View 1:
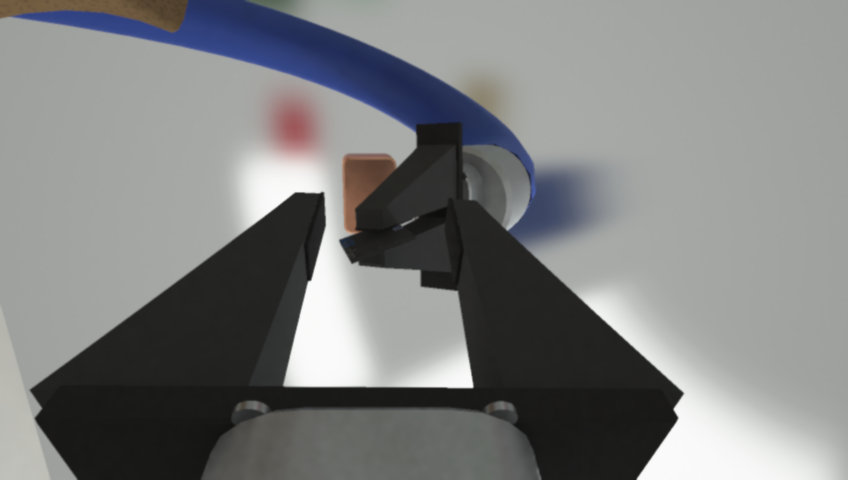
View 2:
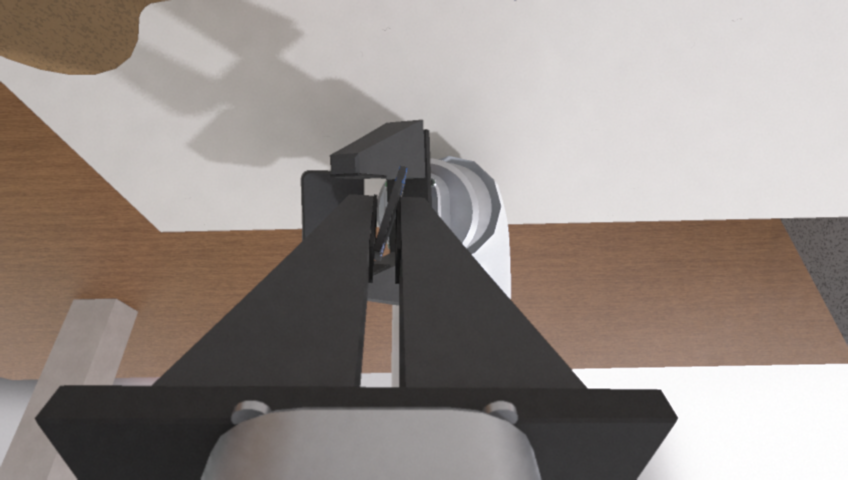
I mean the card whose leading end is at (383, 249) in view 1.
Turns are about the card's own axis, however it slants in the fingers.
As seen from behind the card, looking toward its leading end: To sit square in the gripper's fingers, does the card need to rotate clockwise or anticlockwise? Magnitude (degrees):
anticlockwise, 15.6 degrees
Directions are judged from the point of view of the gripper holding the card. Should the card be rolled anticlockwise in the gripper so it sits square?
yes
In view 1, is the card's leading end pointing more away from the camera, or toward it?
toward
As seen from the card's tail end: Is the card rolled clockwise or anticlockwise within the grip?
clockwise
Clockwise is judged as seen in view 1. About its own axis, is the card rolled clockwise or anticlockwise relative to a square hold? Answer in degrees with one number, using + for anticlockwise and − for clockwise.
15.6
